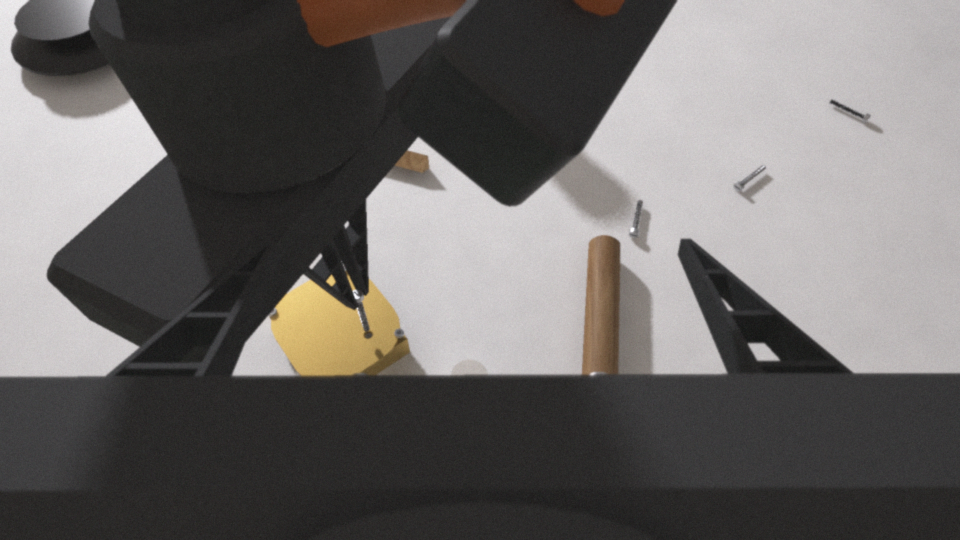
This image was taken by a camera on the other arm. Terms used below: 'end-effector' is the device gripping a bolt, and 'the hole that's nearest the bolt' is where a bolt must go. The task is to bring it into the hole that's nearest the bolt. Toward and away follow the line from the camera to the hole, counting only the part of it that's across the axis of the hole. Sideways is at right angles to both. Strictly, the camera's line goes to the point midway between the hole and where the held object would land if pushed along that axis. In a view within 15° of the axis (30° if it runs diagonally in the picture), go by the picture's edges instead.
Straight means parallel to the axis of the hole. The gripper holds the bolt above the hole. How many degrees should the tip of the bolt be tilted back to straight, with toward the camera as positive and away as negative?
-8°
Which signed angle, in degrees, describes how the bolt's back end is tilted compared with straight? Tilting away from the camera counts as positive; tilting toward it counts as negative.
+8°
